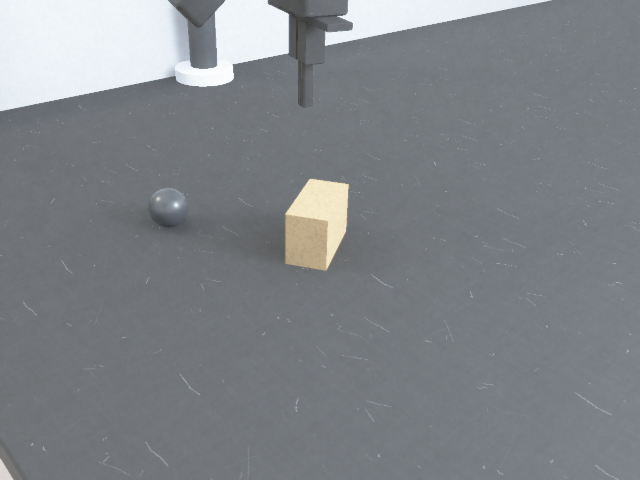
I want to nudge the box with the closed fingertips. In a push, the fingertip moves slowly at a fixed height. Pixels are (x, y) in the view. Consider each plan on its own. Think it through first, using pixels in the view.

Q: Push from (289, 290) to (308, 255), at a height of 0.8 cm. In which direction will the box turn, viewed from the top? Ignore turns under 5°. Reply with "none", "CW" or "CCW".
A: Center of mass: (317, 223)
Looking along the push, its line passes 0.1 cm right of the center of mass.
That leaves almost no lever to turn it.
Answer: none

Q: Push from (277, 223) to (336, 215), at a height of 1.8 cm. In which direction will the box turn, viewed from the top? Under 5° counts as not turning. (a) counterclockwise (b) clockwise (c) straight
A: Center of mass: (317, 223)
Looking along the push, its line passes 1.9 cm left of the center of mass.
Pushing on the left turns it clockwise.
Answer: b

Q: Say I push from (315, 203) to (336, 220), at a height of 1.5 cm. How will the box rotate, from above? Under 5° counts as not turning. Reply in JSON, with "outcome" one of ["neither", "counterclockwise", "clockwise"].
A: Center of mass: (317, 223)
Looking along the push, its line passes 2.7 cm left of the center of mass.
Pushing on the left turns it clockwise.
Answer: {"outcome": "clockwise"}

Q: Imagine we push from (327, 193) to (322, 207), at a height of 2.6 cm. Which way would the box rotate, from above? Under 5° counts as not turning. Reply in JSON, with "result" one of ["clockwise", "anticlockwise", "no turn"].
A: Center of mass: (317, 223)
The line of the push goes through the center of mass.
That leaves almost no lever to turn it.
Answer: {"result": "no turn"}

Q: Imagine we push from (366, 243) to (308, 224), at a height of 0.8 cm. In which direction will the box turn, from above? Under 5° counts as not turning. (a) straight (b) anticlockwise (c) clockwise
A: Center of mass: (317, 223)
Looking along the push, its line passes 1.7 cm right of the center of mass.
Pushing on the right turns it counterclockwise.
Answer: b
